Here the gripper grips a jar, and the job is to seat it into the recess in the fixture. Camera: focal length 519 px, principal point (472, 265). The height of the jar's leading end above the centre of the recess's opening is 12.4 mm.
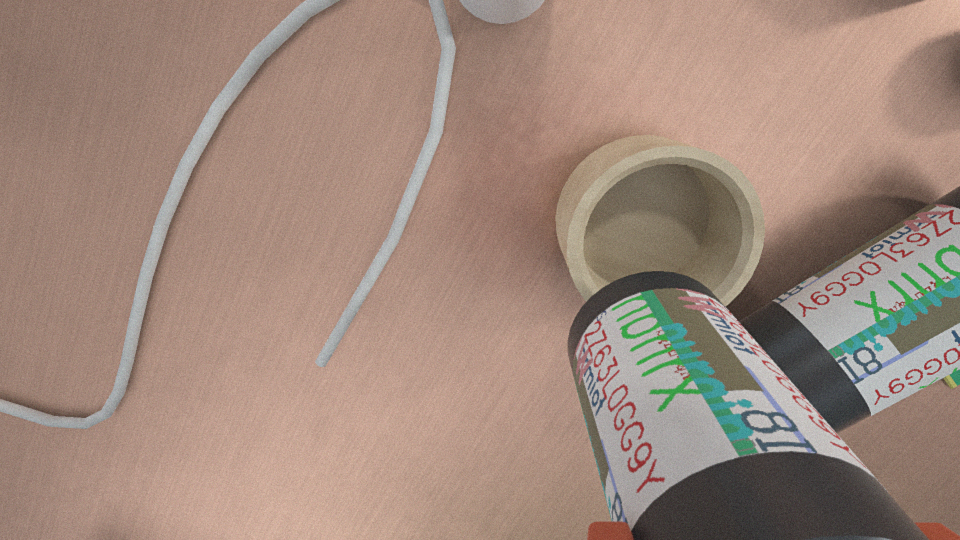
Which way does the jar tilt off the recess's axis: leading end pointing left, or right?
left
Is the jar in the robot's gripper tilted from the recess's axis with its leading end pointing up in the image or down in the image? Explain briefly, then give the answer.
Leading end at (644, 337)
50 mm back along its center line: (731, 502)
If it were straight, that would be at (726, 481)
The difference has a component of 22.7 px down in the image
At about 5.01 px/mm, that's 22.7 / 5.01 = 4.5 mm
Its rear end leans asin(4.5 / 50) = 5° that way, so its leading end points up in the image
So: up
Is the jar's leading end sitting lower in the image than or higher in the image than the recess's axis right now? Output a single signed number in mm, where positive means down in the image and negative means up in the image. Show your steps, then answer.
Leading end at (644, 337), recess at (664, 244)
Gap along the axis ≈ 12.4 mm
Pushed straight in, it lands at (632, 317)
Its miss has a component of 73.3 px down in the image
Scale that way ≈ 3.52 px/mm
Offset = 73.3 / 3.52 = 20.8 mm
So: 20.8
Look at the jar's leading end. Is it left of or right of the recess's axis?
left
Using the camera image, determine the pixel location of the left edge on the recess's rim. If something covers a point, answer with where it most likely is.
(584, 243)
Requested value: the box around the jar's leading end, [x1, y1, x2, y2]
[574, 275, 715, 393]
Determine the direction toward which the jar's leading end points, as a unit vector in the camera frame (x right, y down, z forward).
[0.01, -0.42, 0.91]
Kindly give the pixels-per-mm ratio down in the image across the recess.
3.7
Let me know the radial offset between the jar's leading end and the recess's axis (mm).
21.7
